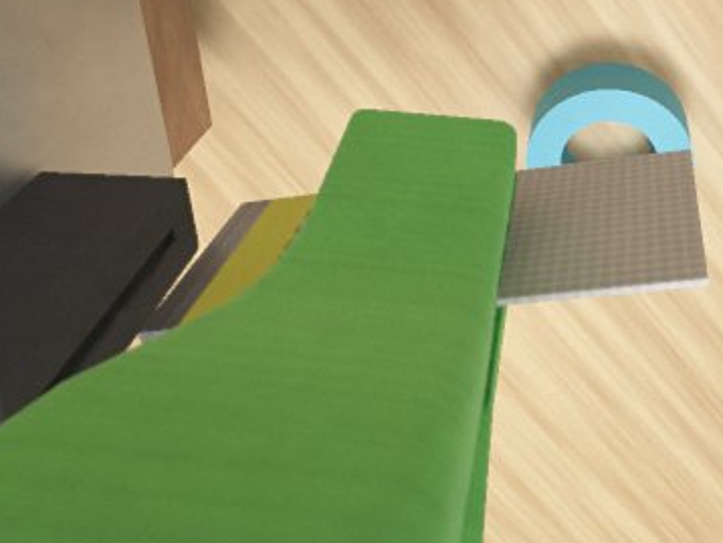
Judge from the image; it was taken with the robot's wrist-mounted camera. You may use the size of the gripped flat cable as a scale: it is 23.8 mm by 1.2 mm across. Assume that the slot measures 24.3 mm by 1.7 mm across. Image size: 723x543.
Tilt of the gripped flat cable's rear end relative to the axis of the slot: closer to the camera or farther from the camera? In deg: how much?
Closer, 8.1°
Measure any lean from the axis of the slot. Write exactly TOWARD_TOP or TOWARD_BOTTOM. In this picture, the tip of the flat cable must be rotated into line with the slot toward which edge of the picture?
TOWARD_TOP
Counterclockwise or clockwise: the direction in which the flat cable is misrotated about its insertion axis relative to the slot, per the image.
clockwise
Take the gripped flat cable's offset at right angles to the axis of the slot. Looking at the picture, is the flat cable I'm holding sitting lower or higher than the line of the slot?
higher
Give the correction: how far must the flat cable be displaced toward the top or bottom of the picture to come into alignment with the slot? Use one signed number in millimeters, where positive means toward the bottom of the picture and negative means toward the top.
+4.6 mm
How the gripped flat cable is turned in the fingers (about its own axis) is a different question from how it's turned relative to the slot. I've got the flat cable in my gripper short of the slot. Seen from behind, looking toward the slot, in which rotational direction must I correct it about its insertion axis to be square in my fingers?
Counter-clockwise
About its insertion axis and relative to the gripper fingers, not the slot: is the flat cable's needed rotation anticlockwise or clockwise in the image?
anticlockwise
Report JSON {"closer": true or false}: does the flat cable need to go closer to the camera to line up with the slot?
{"closer": true}
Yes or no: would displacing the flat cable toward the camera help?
Yes
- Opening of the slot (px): (119, 307)
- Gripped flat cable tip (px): (197, 264)
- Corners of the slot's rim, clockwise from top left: (175, 226), (178, 239), (46, 411), (41, 396)
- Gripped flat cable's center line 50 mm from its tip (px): (663, 212)
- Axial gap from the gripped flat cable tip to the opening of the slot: 2.9 mm
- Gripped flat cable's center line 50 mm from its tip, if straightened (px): (667, 288)
